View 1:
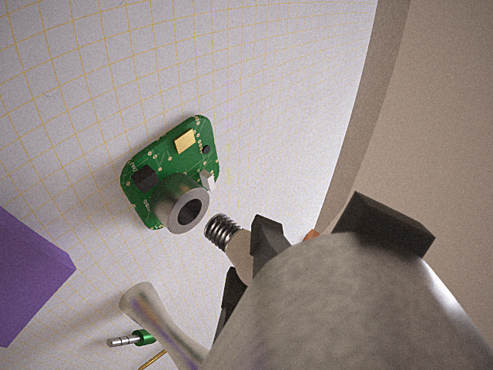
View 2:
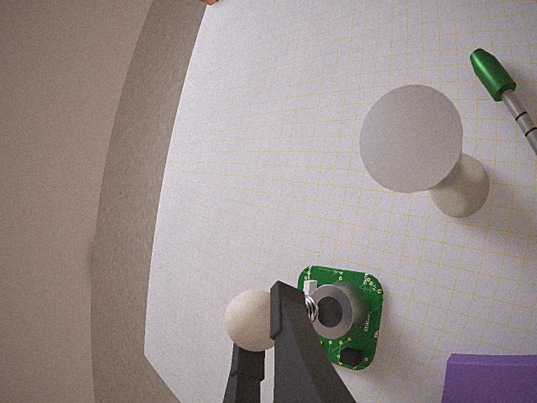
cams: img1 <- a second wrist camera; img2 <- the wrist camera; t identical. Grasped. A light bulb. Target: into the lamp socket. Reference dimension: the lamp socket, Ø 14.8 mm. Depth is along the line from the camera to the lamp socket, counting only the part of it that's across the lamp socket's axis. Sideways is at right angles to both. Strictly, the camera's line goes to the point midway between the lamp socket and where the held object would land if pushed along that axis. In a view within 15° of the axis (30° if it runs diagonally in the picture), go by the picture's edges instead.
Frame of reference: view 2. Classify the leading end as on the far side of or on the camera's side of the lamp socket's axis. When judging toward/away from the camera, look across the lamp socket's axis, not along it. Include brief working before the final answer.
View 2: leading end at [306, 309], lamp socket at [328, 312]
View 1: leading end at [214, 224], lamp socket at [189, 212]
Let g be the gap along the axis, d the offset away from view 2's camera, and s the offset downward in view 2
s ≈ -3.6 mm
In view 2 it looks 9.0 mm out along the axis: 0.59 g + 0.81 d + 0.02 s = 9.0
In view 1 it looks 12.1 mm out along the axis: 0.84 g - 0.08 d - 0.54 s = 12.1
Solving: g = 12.3 mm, d = 2.2 mm
Answer: Far side
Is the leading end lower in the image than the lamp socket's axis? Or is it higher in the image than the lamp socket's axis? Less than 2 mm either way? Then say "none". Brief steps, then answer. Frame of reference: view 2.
Leading end at [306, 309], lamp socket at [328, 312]
Gap along the axis ≈ 12.3 mm
Pushed straight in, it lands at [323, 305]
Its miss has a component of 7.6 px up in the image
Scale that way ≈ 2.12 px/mm
Offset = 7.6 / 2.12 = 3.6 mm
Answer: Higher
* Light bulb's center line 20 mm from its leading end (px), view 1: [247, 250]
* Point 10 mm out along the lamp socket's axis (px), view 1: [204, 224]
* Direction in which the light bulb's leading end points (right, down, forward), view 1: [-0.75, -0.48, 0.46]
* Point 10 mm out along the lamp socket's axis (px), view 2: [315, 315]
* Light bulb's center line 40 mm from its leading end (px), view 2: [232, 324]
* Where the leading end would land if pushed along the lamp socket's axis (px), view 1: [196, 210]
